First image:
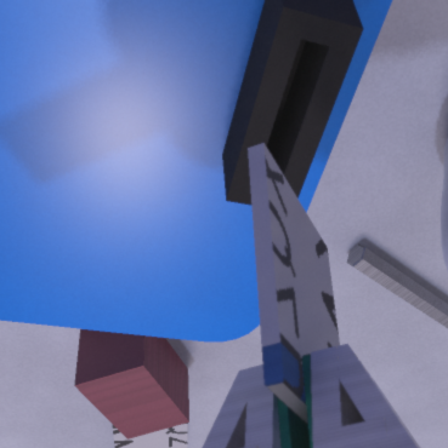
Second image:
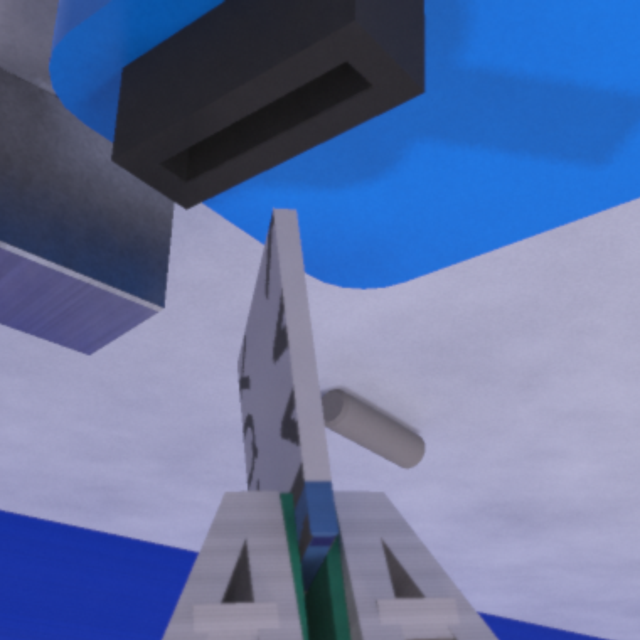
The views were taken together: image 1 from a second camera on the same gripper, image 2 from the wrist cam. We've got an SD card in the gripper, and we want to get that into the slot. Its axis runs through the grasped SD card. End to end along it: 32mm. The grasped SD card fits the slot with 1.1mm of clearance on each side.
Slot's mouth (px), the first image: (288, 122)
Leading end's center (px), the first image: (291, 201)
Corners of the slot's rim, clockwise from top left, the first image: (301, 39), (329, 47), (278, 191), (253, 187)
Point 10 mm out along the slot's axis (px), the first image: (296, 161)
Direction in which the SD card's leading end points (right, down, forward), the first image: [-0.10, -0.87, 0.48]
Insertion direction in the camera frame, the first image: [-0.14, -0.76, 0.64]
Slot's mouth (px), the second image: (259, 128)
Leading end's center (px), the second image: (263, 293)
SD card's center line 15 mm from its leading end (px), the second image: (276, 422)
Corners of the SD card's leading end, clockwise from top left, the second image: (272, 206), (296, 208), (255, 362), (237, 362)
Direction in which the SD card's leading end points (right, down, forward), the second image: [-0.10, -0.87, 0.48]
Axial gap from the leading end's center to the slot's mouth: 19 mm
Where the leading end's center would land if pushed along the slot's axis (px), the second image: (272, 135)
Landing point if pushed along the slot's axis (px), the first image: (277, 122)
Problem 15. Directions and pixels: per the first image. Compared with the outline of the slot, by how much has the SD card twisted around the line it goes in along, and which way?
Anticlockwise, 39.5°.
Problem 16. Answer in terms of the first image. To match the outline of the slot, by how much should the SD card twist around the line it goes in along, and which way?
Clockwise, 39.5°.
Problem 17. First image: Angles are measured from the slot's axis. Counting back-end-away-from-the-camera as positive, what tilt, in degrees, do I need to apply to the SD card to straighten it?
-11.1 degrees
